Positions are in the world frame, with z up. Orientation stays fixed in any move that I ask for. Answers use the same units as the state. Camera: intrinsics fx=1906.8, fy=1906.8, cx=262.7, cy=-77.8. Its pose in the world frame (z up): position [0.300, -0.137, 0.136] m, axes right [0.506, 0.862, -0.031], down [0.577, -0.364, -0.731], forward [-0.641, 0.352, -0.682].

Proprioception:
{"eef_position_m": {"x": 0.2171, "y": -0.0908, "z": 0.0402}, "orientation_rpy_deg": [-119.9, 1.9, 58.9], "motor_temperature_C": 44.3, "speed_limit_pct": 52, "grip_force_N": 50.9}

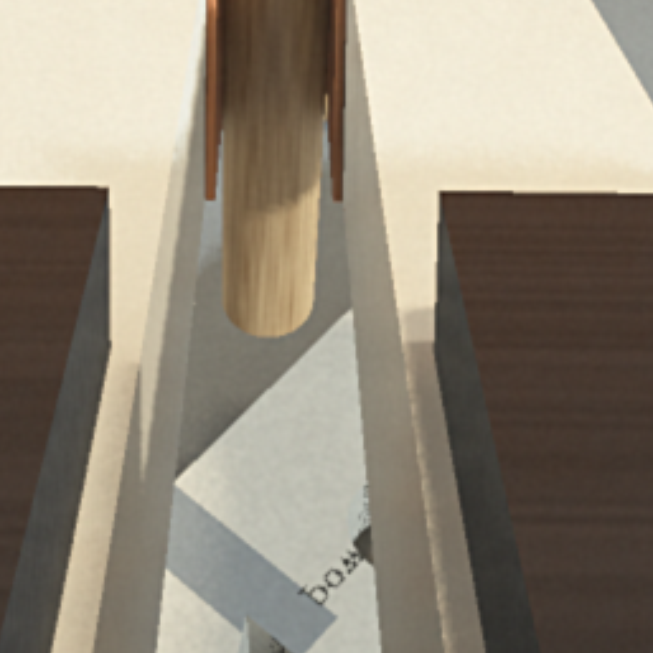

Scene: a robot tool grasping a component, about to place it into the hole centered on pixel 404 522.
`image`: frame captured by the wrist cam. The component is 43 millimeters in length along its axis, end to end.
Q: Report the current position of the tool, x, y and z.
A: {"x": 0.2171, "y": -0.0908, "z": 0.0402}
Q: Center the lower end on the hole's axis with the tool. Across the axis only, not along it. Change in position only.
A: {"x": 0.0141, "y": 0.0043, "z": 0.0000}
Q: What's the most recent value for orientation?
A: [-119.9, 1.9, 58.9]
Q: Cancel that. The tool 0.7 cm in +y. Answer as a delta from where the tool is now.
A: {"x": 0.0000, "y": 0.0070, "z": 0.0000}
